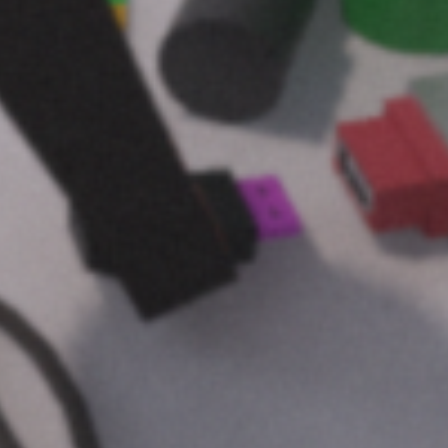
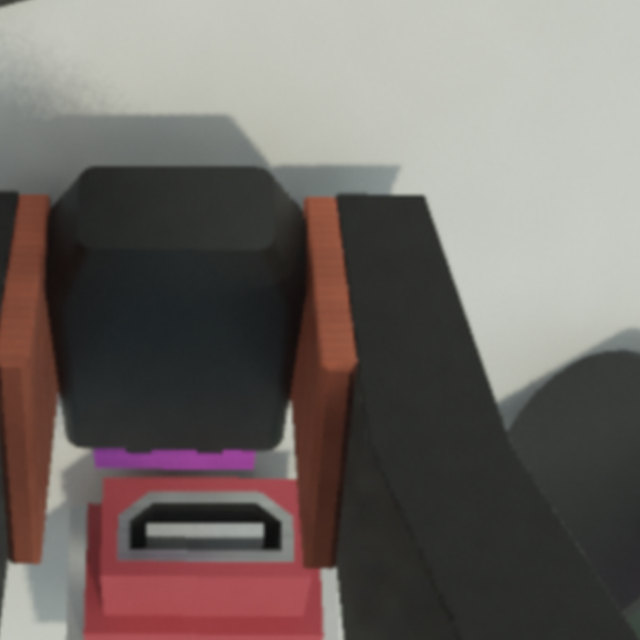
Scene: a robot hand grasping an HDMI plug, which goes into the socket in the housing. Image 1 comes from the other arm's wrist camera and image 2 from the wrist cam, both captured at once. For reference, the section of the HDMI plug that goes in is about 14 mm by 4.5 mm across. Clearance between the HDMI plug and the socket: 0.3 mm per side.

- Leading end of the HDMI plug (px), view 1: (289, 208)
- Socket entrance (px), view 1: (353, 178)
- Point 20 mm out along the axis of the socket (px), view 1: (249, 196)
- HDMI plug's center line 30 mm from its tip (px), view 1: (129, 229)
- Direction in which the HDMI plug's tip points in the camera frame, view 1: [0.96, -0.11, 0.26]
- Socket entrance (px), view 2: (205, 526)
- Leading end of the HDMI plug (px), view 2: (174, 446)
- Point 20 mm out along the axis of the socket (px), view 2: (211, 427)
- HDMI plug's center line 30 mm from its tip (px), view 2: (175, 278)
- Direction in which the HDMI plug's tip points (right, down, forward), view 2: [0.03, 0.42, 0.91]
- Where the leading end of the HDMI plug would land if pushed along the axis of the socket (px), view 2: (173, 511)
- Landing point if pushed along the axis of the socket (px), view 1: (359, 195)
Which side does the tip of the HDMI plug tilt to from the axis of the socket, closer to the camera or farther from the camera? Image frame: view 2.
Farther
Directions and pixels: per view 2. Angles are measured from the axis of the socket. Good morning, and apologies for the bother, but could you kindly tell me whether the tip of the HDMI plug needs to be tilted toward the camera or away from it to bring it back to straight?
Toward
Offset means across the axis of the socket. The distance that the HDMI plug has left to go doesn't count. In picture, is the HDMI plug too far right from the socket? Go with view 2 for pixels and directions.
No
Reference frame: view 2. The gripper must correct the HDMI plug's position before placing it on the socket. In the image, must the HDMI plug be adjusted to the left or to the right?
To the right
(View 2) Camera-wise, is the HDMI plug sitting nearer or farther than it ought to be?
farther
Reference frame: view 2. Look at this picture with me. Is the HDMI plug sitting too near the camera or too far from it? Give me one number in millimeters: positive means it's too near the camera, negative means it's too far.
-1.5 mm
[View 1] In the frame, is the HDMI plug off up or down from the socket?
down
